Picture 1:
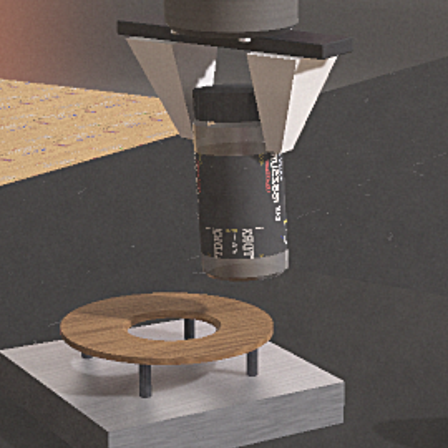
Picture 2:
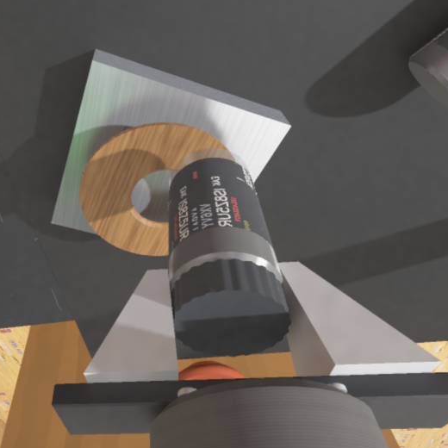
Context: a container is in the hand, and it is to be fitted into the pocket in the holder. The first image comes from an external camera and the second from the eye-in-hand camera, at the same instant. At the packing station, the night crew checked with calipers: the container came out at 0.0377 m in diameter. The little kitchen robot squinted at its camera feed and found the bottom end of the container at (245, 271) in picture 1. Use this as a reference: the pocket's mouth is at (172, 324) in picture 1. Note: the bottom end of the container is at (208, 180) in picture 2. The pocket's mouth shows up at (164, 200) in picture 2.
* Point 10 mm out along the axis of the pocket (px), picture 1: (171, 303)
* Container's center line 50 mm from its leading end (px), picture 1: (239, 158)
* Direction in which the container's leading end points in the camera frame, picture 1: [0.02, 0.95, 0.32]
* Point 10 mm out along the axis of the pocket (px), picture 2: (166, 211)
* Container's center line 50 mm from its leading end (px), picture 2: (219, 257)
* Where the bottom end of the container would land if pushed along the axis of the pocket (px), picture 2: (202, 157)
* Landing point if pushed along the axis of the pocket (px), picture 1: (245, 318)

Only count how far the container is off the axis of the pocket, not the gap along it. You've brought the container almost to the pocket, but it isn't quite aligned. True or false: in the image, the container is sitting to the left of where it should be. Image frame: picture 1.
False

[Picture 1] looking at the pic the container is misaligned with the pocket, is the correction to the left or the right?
to the left

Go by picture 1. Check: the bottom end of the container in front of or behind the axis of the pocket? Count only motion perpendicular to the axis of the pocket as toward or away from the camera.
Behind

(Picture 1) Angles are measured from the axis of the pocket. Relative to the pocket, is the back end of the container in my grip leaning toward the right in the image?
No

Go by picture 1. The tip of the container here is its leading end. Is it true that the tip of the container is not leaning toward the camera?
No

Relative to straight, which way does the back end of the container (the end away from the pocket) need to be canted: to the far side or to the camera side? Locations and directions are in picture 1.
Camera side

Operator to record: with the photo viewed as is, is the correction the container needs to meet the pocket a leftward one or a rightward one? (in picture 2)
Leftward

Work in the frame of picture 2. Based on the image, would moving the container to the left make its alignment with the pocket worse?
No
